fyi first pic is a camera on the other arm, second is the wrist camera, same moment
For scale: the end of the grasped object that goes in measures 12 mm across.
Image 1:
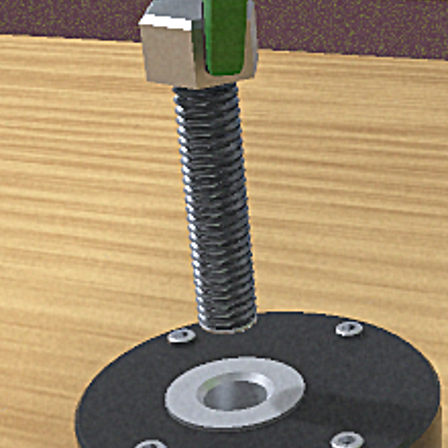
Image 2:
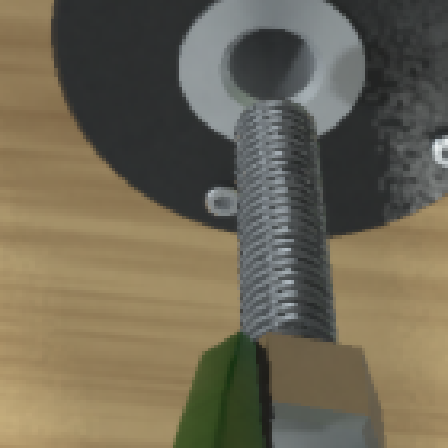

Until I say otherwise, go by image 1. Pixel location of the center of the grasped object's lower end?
(228, 320)
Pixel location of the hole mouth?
(235, 390)
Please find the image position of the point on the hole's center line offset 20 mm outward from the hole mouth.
(225, 302)
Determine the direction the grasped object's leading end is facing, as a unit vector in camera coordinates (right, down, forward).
[0.03, 0.86, 0.50]
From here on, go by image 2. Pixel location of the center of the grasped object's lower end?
(275, 130)
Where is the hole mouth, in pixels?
(272, 70)
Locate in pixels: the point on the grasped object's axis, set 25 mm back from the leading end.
(283, 247)
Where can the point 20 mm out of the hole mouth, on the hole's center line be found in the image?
(274, 147)
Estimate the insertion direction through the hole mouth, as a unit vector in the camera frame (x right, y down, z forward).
[0.03, -0.66, 0.75]
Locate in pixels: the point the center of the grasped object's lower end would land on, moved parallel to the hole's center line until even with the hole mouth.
(273, 69)
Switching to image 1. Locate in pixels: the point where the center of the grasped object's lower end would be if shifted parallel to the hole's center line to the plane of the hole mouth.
(236, 390)
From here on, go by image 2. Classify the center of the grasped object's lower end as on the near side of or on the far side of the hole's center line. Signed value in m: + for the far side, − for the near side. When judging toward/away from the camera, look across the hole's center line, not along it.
-0.0001
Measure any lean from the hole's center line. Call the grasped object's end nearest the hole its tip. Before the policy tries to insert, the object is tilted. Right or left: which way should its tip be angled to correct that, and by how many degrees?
Right, 2 degrees
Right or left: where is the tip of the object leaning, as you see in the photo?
left
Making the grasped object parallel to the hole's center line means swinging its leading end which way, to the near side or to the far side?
far side
